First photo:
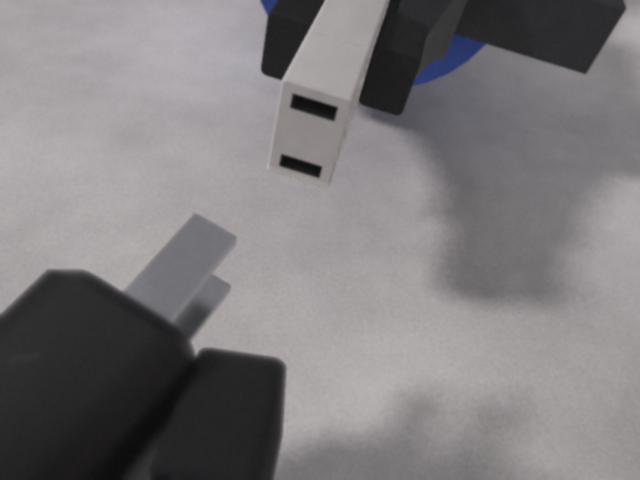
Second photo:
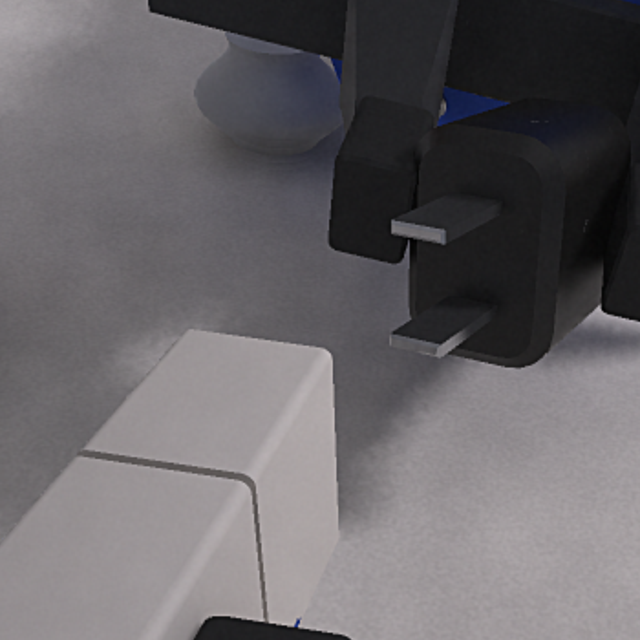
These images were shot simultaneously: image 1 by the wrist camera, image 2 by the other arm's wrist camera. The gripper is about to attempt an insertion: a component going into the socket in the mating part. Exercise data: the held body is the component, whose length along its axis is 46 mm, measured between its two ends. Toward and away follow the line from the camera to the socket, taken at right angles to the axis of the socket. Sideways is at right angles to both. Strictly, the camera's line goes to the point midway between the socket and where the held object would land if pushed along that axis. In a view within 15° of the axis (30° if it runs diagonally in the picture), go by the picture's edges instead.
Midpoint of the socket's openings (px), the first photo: [306, 138]
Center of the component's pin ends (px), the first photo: [215, 253]
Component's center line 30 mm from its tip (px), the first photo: [51, 450]
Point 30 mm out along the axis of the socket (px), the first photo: [252, 265]
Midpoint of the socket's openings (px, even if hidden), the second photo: [266, 440]
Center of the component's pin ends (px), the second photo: [414, 291]
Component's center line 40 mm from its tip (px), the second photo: [548, 211]
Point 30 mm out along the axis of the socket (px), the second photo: [366, 281]
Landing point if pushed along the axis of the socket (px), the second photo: [330, 451]
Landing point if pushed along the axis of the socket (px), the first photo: [276, 130]
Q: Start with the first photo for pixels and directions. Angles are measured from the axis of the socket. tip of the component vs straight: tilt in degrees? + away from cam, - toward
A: -10°
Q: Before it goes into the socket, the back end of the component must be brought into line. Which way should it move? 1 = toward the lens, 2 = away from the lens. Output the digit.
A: 1
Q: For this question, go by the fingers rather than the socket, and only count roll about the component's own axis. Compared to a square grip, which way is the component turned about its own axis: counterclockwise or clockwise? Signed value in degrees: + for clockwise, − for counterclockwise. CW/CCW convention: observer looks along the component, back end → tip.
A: 10
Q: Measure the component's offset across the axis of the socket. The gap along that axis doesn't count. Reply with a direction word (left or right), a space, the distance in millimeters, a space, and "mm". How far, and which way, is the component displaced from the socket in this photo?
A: left 5 mm
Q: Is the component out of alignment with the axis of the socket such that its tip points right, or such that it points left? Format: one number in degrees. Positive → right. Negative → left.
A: 12
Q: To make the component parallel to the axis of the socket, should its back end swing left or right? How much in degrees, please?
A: Right, 12°
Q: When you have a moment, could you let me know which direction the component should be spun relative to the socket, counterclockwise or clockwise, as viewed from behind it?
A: Counterclockwise
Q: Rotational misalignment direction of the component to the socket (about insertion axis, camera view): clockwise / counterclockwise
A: clockwise
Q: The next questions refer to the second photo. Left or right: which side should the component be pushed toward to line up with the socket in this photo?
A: left
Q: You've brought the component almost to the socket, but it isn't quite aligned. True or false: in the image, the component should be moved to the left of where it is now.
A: True
